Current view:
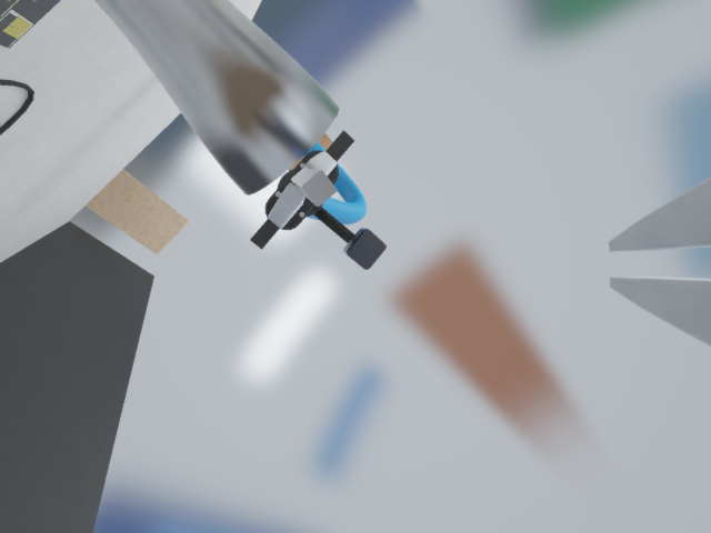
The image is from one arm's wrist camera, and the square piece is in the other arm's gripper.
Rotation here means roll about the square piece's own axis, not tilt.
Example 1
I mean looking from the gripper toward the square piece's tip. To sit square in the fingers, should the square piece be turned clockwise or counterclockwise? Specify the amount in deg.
9° clockwise

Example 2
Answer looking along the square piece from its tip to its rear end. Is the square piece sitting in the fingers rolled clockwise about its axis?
yes

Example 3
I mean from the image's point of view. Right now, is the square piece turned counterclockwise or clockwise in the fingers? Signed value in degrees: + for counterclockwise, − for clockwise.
-9
